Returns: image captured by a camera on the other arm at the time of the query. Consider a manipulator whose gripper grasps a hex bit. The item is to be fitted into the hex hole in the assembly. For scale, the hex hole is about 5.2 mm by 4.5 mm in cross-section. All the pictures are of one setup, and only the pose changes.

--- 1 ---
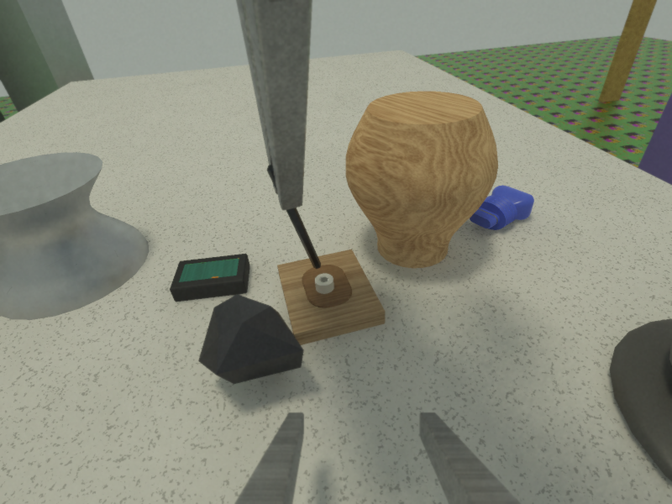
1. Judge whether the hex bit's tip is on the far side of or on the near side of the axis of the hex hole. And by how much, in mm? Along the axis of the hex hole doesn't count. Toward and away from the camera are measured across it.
0.0 mm
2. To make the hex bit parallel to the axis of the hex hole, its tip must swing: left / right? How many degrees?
10.1° left
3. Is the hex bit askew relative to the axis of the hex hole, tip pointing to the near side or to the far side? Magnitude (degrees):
18.4° to the far side

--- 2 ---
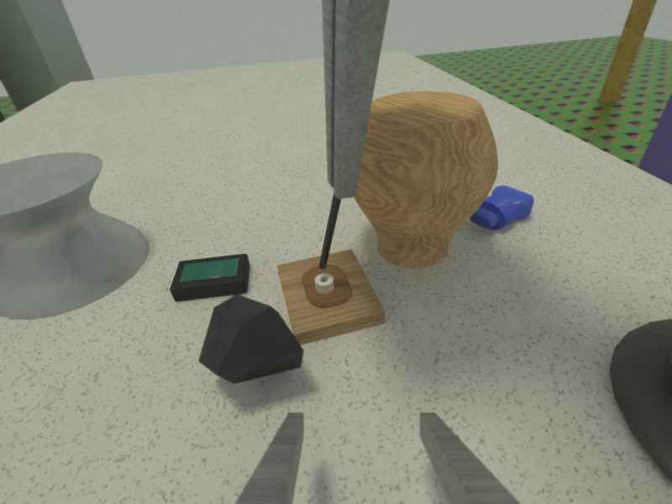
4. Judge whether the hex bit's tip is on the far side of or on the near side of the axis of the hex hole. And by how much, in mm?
3.9 mm to the far side
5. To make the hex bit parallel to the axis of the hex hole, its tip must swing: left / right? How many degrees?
11.5° right
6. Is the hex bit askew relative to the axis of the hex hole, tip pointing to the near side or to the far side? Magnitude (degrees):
12.1° to the far side

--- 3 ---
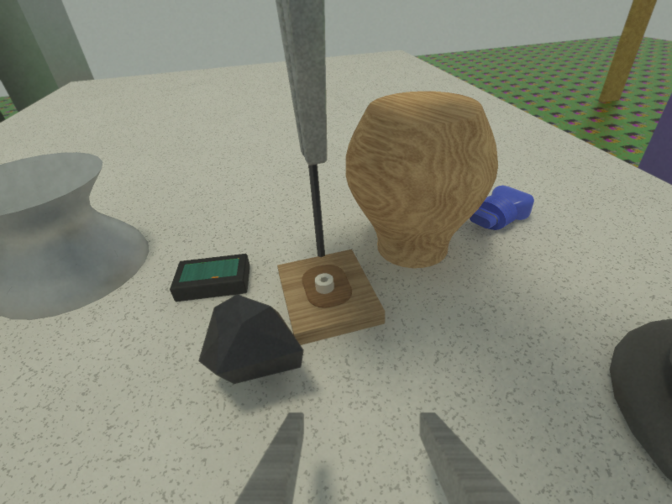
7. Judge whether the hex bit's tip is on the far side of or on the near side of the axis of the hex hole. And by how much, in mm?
0.1 mm to the far side
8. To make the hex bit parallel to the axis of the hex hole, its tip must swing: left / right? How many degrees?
0.4° right
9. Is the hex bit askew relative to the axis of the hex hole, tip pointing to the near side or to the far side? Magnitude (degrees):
2.3° to the far side

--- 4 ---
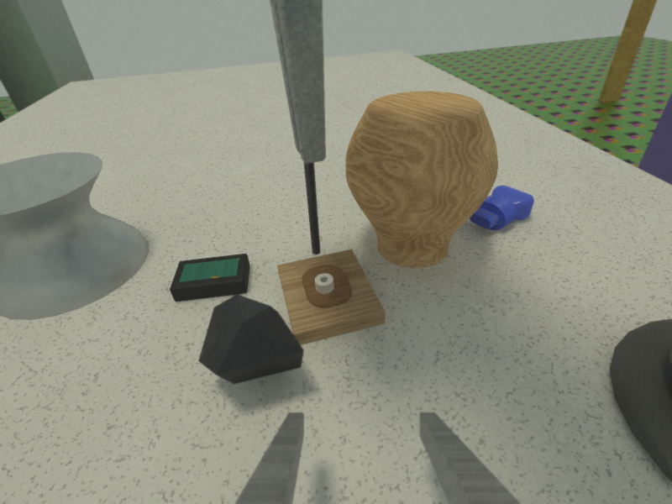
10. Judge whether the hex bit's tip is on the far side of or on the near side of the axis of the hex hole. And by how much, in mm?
9.5 mm to the near side
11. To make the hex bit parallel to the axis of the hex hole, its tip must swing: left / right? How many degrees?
1.2° right
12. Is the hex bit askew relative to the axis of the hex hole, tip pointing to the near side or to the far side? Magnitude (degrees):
9.3° to the far side

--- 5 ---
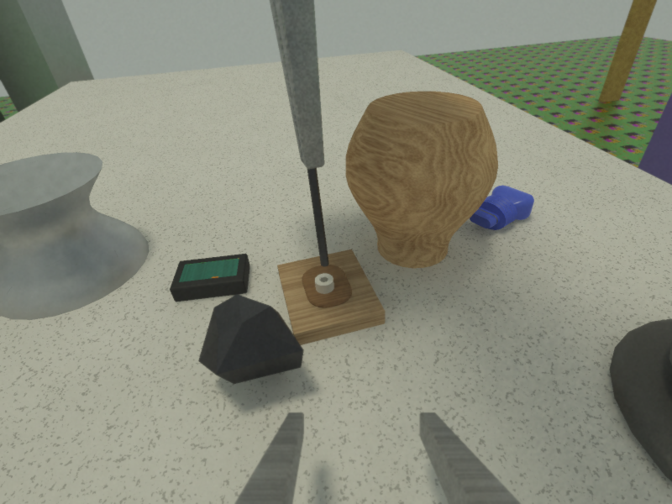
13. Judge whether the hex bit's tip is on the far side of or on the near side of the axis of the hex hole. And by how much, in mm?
0.8 mm to the near side
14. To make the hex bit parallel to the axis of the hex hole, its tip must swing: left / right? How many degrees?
1.9° left
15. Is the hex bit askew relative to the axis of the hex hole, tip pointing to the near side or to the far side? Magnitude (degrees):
8.0° to the near side

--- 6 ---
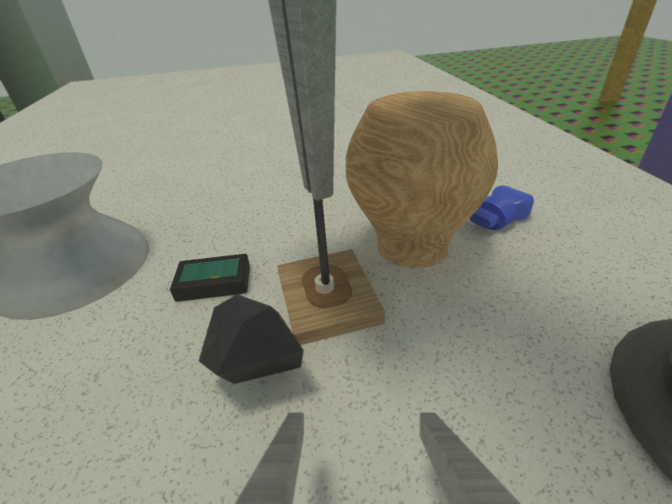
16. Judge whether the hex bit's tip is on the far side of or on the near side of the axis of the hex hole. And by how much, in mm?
3.7 mm to the near side
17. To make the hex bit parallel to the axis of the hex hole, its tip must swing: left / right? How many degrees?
0.0°
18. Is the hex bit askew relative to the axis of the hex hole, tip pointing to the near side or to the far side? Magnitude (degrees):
0.0°

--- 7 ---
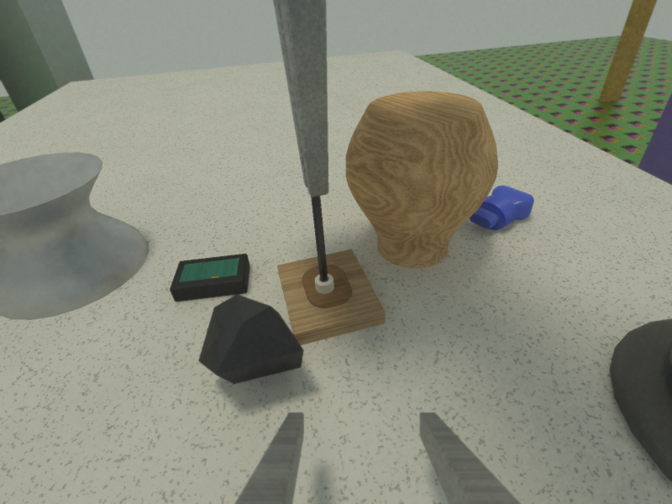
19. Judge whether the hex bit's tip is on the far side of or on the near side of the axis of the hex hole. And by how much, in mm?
0.0 mm
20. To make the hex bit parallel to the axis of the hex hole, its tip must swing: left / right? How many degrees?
0.0°
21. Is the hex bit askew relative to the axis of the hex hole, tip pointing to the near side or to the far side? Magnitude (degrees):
0.0°
